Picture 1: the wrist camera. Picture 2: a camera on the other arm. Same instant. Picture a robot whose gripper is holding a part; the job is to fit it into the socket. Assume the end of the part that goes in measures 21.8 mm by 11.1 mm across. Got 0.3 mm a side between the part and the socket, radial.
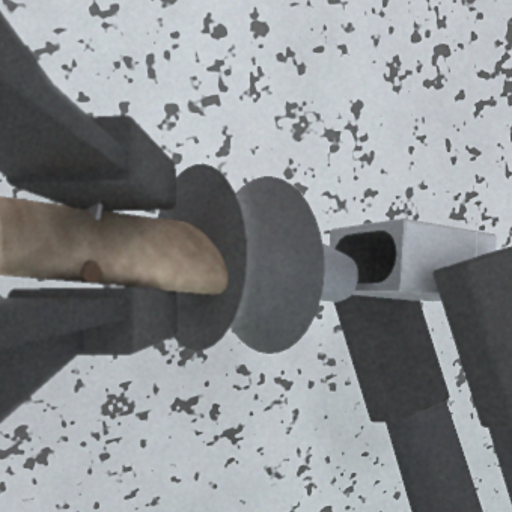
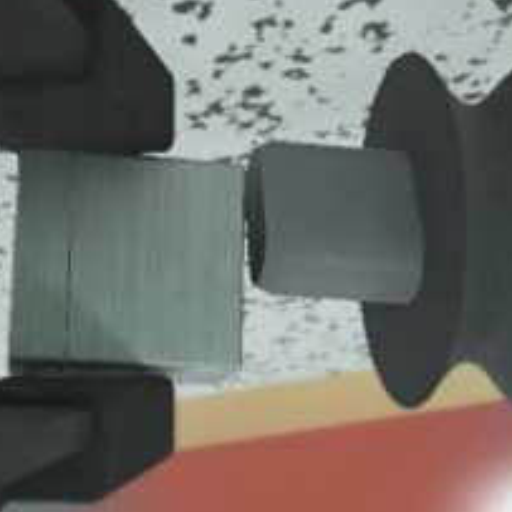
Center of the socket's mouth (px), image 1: (362, 257)
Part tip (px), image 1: (332, 271)
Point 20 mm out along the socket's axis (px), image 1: (288, 248)
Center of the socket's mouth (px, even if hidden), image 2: (231, 278)
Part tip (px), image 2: (254, 215)
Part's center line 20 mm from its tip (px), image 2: (403, 226)
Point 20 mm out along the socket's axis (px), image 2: (380, 287)
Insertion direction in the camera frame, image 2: [-0.98, -0.05, -0.19]
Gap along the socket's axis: 2.2 mm
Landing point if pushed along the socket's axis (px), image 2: (237, 214)
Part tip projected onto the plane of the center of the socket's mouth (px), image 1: (340, 272)

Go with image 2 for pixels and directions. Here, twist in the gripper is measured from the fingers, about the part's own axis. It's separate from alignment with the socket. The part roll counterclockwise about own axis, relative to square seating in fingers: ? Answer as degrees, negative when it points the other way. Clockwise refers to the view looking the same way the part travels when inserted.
-20

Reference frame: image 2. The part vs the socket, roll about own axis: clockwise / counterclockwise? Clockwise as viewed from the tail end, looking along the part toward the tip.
Clockwise

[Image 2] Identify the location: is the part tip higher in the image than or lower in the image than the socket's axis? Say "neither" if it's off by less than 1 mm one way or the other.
Higher
